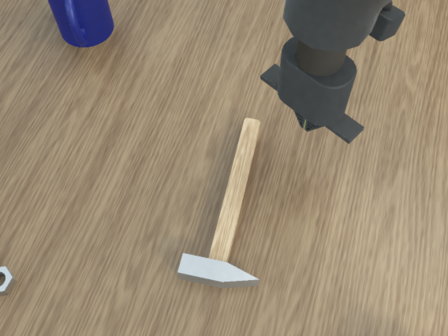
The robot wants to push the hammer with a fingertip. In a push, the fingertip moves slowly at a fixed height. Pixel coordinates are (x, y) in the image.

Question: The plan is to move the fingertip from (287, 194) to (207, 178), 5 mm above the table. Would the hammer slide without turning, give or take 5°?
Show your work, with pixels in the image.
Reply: In the image, it goes mostly left.
The center of mass is at (215, 260).
The push's line passes above the center of mass.
Pushing left, above the center of mass, turns it counterclockwise.
Answer: No
